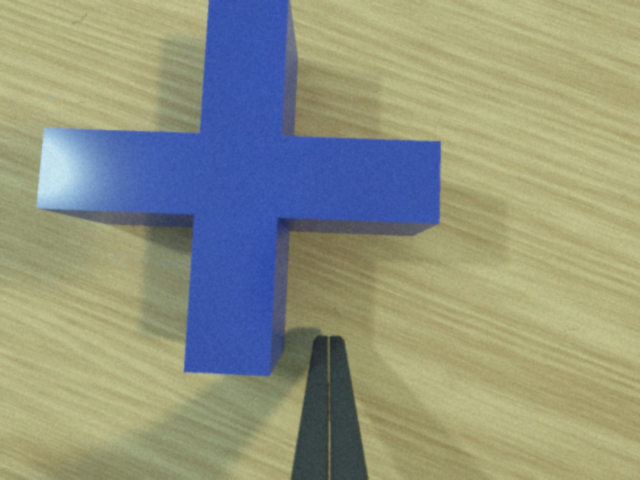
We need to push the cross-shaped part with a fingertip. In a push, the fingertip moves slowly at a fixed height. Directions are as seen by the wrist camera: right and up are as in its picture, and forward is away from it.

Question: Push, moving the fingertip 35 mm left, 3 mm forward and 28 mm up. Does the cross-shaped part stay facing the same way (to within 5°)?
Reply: No
